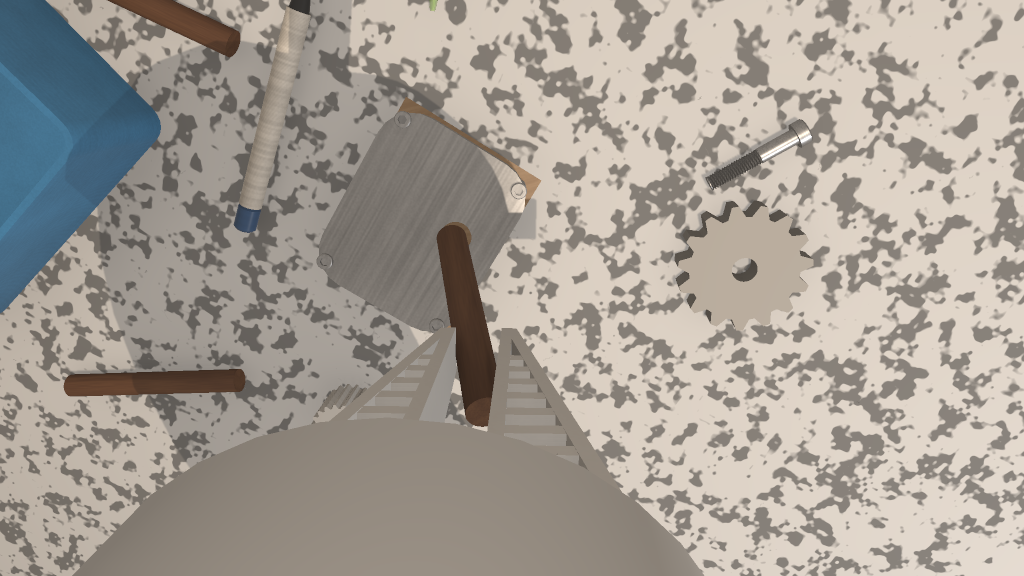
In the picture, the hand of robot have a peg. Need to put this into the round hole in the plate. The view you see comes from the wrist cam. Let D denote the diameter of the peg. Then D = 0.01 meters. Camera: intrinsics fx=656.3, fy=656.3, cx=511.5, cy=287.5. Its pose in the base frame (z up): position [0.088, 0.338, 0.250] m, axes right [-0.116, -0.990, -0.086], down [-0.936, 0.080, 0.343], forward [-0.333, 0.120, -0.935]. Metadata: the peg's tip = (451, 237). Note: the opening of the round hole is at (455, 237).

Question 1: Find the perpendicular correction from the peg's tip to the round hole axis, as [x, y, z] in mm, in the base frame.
[-2.7, 0.7, 0.3]
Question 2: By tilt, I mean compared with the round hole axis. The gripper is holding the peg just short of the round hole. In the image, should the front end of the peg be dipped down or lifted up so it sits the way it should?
down
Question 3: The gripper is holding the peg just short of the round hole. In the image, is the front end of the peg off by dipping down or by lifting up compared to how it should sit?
up
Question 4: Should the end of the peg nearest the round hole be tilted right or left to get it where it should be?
right
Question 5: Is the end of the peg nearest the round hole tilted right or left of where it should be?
left
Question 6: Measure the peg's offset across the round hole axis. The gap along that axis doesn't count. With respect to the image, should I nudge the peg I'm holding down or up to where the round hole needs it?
down
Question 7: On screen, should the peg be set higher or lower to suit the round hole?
lower
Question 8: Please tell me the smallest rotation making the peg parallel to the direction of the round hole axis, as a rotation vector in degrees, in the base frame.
[-9, 24, 3]
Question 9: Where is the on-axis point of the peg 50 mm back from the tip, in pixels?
(470, 333)
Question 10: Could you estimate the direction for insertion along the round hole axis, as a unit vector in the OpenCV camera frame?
[0.02, -0.24, 0.97]
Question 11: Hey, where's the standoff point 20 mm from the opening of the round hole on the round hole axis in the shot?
(449, 247)
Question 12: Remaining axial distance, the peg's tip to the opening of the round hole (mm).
Unclear when looking along the axis: probably 0 to 24 mm. A look from the side would settle it.
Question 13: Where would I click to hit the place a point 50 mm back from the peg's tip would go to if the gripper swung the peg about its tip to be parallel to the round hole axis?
(430, 269)
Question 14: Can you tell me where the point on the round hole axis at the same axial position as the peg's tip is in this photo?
(450, 245)
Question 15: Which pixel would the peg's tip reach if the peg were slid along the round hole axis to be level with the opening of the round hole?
(456, 230)
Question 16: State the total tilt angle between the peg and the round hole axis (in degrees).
25°
